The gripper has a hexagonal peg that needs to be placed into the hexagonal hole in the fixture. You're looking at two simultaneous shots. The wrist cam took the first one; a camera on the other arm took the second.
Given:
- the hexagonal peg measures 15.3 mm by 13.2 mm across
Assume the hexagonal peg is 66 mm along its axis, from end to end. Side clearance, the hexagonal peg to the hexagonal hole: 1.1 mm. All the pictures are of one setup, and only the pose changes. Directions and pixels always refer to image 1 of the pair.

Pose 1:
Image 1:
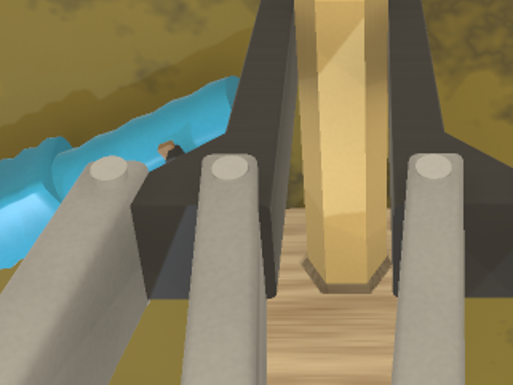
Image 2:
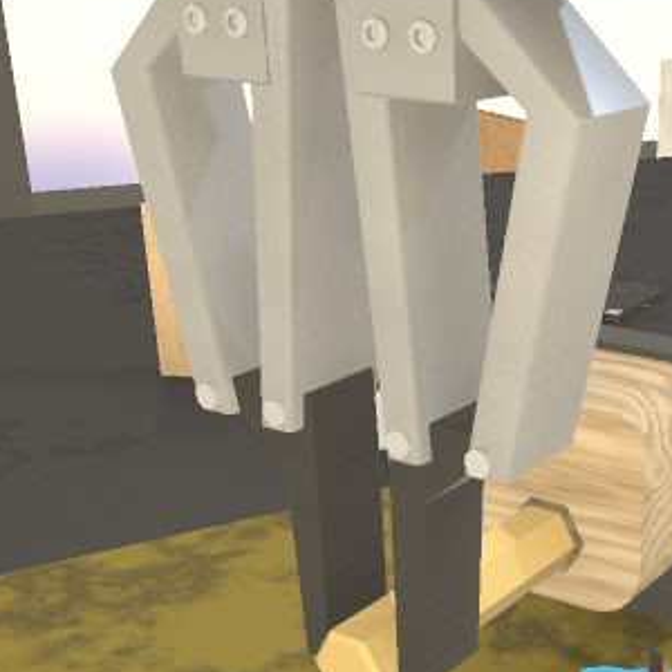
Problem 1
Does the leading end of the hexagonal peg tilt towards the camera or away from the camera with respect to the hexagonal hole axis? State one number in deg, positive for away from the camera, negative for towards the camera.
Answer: 0

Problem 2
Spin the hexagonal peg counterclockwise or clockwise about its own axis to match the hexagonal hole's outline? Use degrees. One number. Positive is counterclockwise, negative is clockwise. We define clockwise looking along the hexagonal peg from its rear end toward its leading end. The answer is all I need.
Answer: 0

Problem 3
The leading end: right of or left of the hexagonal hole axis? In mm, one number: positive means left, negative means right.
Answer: 0.0

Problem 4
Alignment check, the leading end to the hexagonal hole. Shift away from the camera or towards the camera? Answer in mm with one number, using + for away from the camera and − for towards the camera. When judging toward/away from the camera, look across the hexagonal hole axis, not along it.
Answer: 0.0
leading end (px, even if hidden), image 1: [347, 260]

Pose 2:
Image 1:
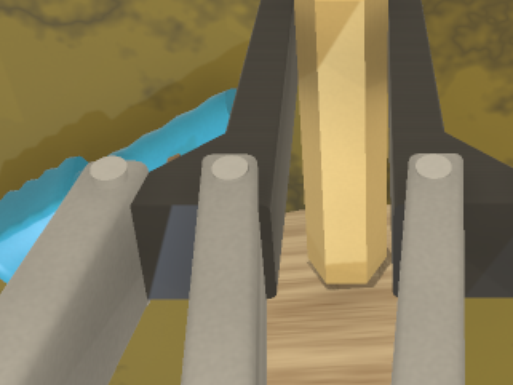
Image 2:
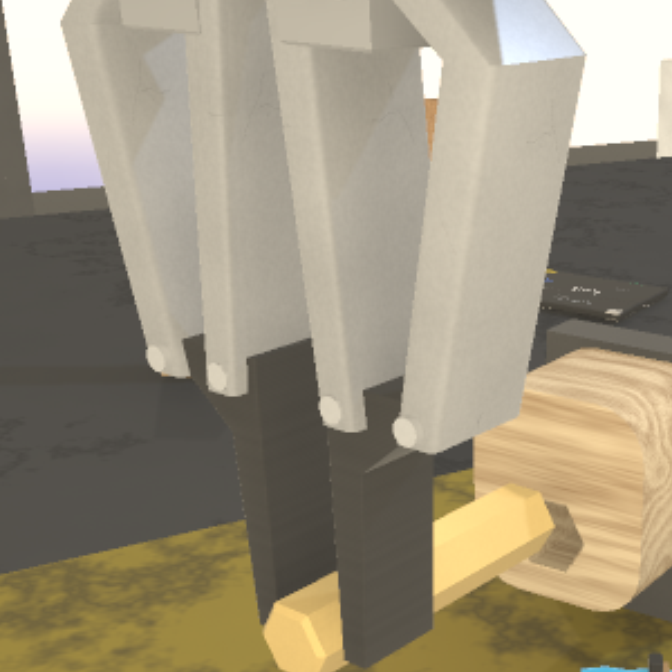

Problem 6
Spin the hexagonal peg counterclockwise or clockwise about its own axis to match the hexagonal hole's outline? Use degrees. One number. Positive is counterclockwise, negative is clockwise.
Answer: 0

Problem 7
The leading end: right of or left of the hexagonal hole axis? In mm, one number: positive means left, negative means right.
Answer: +0.9

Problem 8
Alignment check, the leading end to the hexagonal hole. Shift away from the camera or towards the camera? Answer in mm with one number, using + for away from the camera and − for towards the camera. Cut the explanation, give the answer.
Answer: +7.4
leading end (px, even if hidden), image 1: [347, 260]

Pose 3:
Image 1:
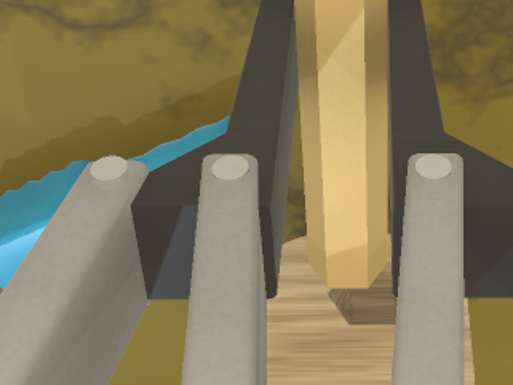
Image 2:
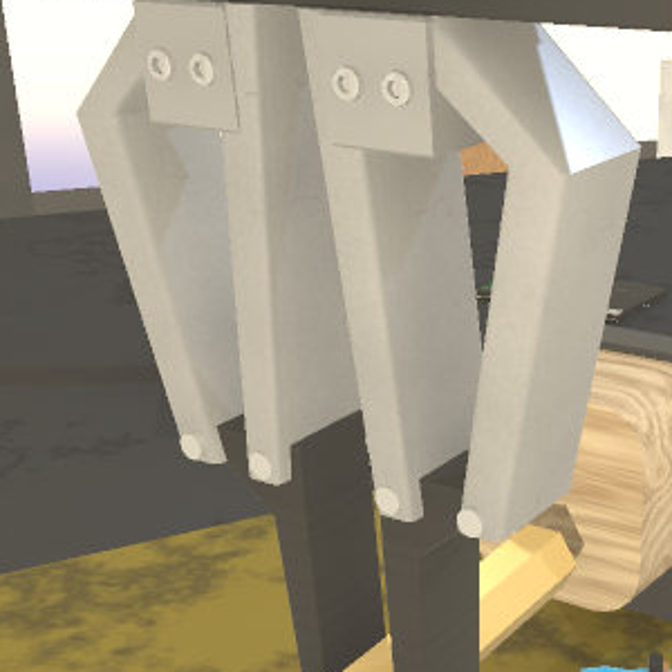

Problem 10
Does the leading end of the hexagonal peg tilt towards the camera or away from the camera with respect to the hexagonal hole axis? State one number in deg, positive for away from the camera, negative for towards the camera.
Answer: -5

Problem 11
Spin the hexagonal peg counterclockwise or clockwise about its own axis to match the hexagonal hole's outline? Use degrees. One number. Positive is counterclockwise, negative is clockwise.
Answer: 0

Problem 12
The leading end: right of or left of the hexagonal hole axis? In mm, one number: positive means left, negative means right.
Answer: +4.7

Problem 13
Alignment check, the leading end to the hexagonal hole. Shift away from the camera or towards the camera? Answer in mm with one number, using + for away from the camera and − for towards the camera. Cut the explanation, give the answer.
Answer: -0.3
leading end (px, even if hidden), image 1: [348, 266]

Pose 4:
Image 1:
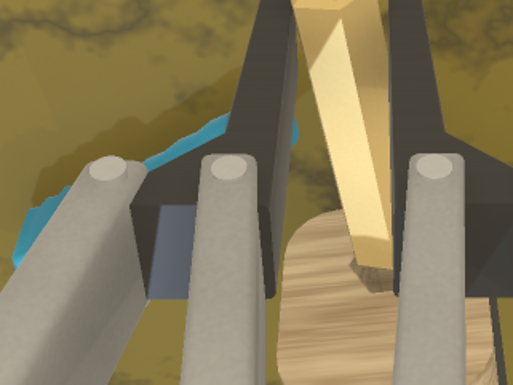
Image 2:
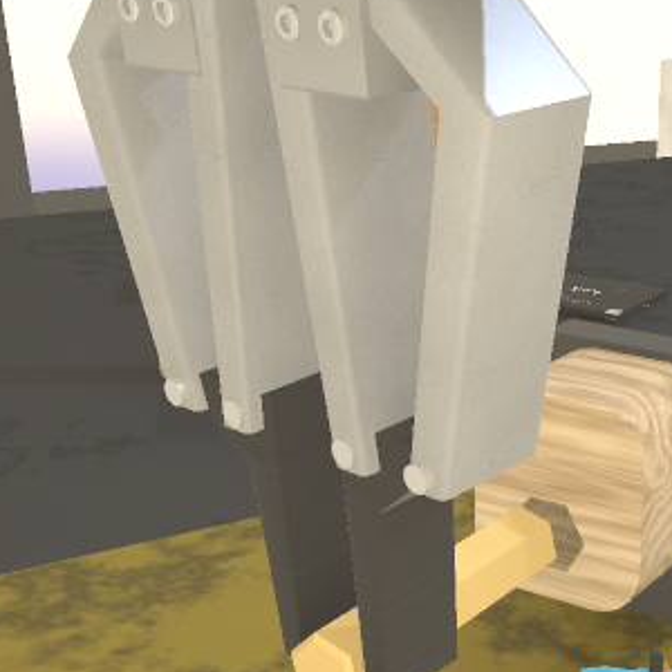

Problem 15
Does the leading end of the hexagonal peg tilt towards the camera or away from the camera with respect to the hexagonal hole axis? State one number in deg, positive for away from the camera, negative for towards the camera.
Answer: +1

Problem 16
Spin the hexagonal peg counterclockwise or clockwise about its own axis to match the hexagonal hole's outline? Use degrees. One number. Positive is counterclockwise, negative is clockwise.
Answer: +17

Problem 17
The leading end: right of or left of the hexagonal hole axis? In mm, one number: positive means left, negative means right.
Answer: +0.6

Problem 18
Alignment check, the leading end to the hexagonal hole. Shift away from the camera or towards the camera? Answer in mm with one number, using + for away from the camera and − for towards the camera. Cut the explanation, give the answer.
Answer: +2.3
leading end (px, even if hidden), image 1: [386, 243]

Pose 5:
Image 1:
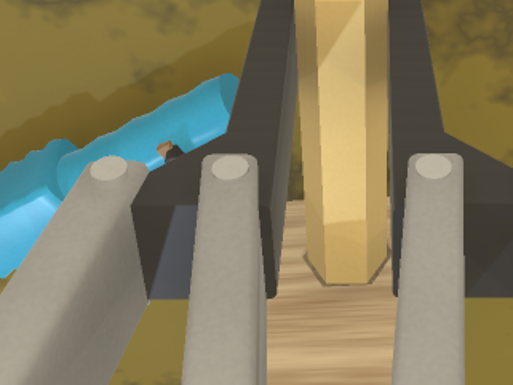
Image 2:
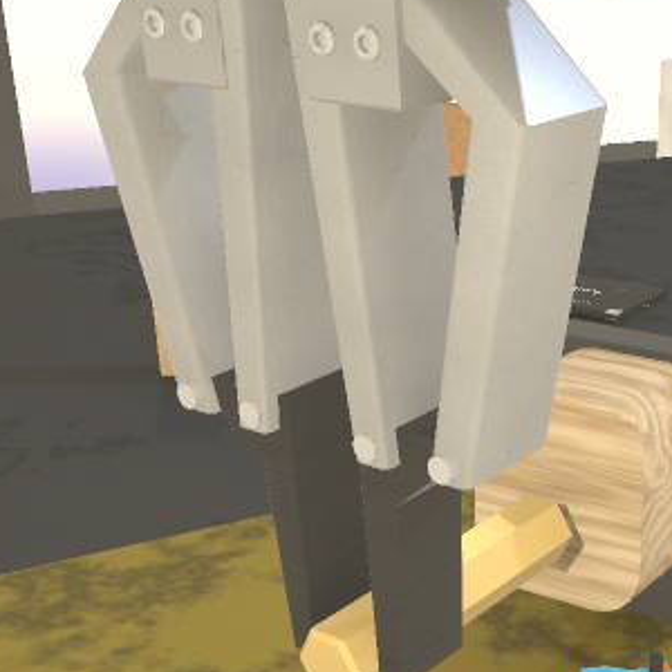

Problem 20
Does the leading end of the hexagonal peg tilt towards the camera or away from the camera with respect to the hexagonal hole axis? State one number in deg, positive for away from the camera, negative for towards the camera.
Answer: -2

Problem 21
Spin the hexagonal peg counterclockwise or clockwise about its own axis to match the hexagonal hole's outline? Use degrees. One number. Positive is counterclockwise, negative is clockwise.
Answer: 0

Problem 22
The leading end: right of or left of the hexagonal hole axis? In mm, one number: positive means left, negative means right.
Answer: +0.3

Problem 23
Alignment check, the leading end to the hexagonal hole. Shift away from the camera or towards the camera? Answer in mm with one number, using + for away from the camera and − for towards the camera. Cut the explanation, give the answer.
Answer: +2.6
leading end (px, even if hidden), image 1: [347, 260]

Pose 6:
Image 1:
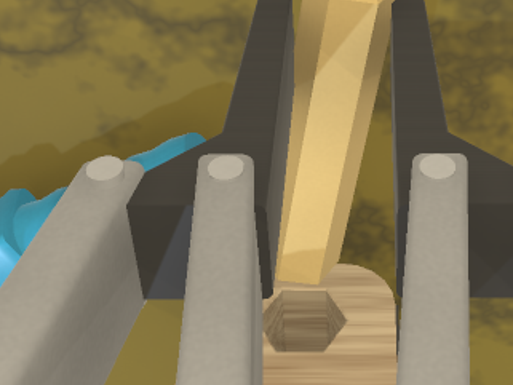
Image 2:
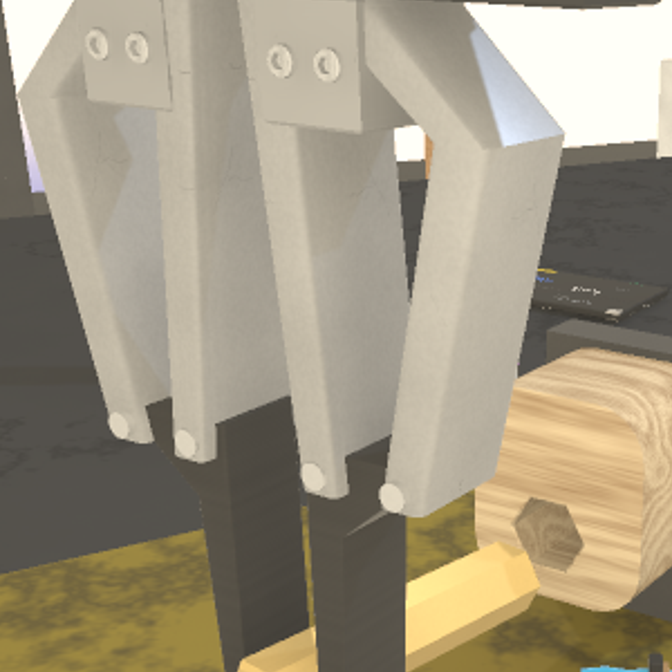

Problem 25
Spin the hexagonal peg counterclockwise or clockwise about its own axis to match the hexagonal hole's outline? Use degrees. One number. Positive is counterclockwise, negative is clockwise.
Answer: -1

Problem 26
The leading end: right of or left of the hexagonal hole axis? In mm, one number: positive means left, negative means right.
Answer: +0.1

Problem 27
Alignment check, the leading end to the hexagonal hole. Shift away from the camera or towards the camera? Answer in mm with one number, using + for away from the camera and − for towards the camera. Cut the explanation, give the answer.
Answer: -3.6
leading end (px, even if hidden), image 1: [298, 260]
